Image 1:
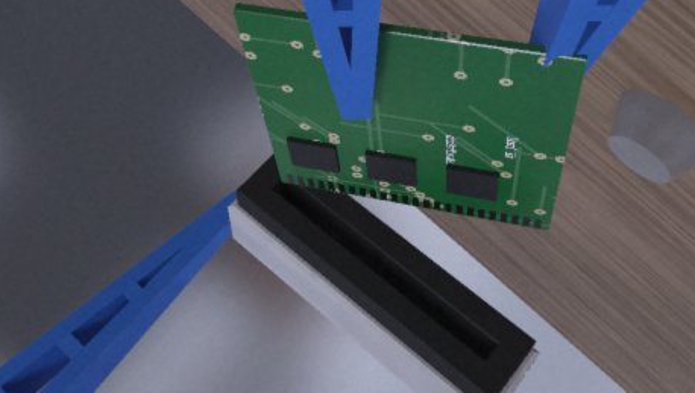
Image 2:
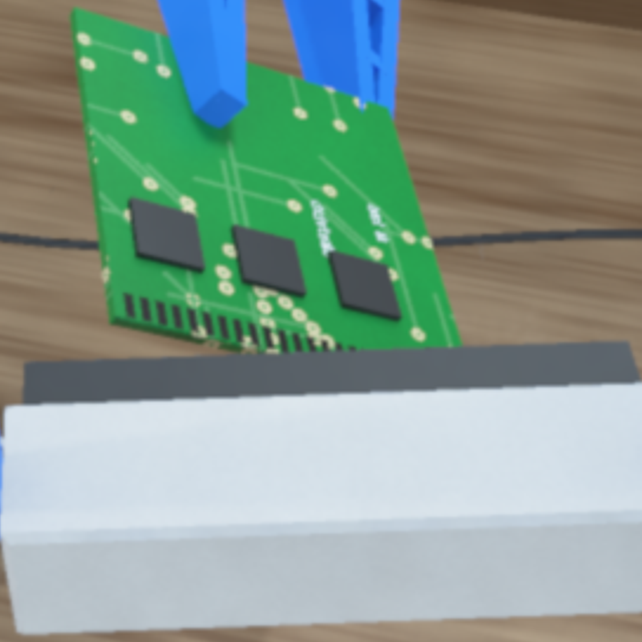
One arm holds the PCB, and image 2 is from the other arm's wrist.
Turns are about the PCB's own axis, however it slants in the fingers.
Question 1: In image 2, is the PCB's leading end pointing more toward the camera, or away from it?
Toward
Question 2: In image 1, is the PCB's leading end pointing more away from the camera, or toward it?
Away
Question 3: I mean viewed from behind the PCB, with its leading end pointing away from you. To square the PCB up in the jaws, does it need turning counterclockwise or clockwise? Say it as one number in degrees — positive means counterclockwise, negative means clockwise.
+15
